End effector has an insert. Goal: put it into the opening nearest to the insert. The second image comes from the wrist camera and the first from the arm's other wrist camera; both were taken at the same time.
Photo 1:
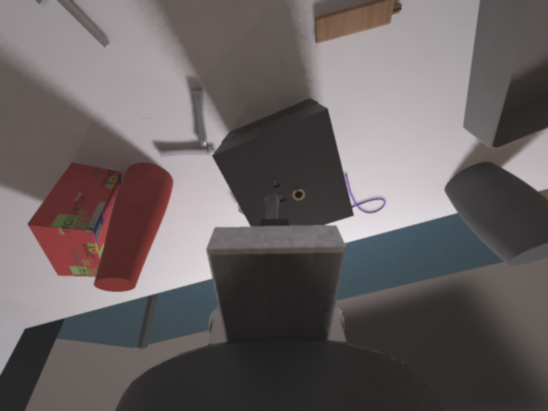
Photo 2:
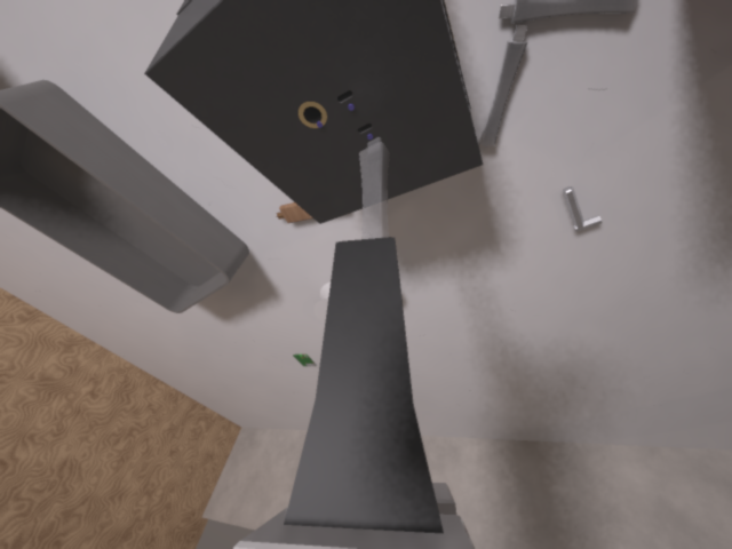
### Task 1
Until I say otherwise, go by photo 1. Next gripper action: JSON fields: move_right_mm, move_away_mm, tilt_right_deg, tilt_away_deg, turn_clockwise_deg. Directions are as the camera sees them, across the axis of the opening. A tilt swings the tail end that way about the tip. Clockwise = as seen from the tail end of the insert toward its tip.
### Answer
{"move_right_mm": 3.6, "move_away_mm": -1.5, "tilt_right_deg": 0, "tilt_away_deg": -1, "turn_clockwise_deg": 3}

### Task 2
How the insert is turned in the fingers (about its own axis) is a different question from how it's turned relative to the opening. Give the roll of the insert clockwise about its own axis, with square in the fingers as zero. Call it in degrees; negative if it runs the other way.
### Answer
-23
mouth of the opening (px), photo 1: (276, 186)
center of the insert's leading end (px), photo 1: (272, 193)
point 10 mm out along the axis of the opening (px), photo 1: (277, 191)
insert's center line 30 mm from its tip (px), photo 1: (272, 216)
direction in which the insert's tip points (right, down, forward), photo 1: [-0.01, -0.52, 0.85]
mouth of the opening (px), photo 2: (364, 128)
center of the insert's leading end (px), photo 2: (374, 141)
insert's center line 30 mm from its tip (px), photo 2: (375, 209)
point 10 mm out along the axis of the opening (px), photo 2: (364, 147)
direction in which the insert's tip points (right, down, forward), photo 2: [0.01, -0.88, 0.47]
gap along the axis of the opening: 9.4 mm
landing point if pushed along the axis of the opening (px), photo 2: (374, 123)
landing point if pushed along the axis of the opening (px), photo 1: (272, 188)
